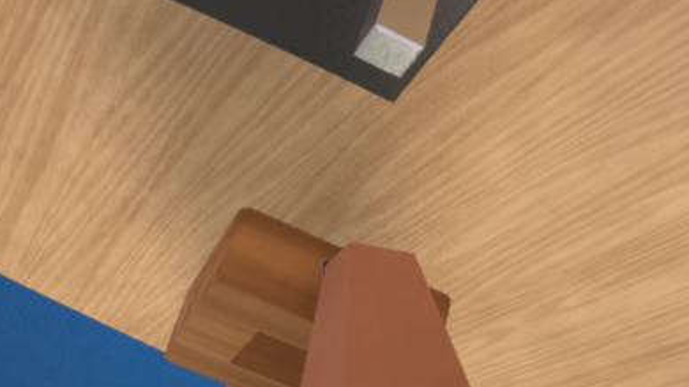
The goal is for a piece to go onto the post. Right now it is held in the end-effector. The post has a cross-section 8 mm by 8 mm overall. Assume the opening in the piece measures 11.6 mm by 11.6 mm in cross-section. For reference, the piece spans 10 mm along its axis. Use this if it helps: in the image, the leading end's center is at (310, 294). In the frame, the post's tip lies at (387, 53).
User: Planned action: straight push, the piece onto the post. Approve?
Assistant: Yes. It's lined up and straight, so guide it straight on.
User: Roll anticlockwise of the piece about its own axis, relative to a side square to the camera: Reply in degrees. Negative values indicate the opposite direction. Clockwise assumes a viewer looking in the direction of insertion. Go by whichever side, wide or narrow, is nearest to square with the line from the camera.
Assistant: -13.8
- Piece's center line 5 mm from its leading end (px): (299, 330)
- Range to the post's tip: 13.0 cm
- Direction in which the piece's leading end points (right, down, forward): [0.23, -0.85, 0.47]
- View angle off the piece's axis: 62.3°
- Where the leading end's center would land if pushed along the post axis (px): (383, 51)
